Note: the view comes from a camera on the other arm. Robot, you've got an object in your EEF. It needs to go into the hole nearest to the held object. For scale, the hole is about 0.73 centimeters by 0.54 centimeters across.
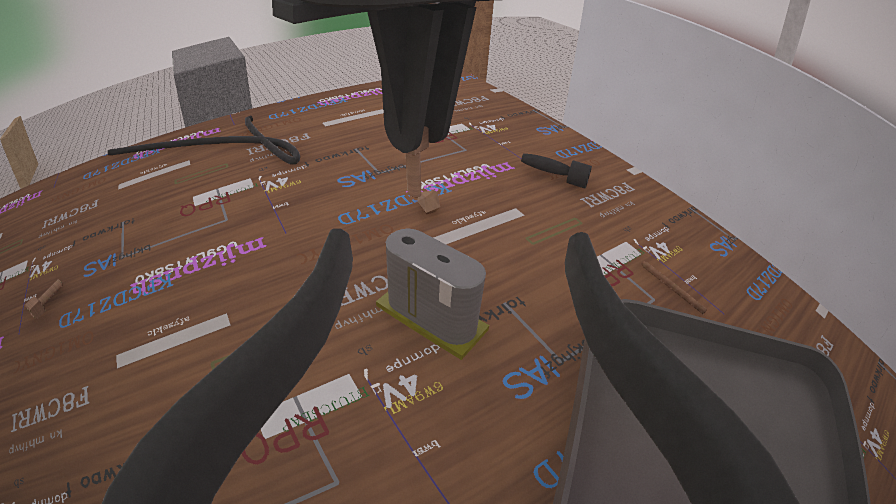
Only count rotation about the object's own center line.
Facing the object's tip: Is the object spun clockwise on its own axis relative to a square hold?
Yes
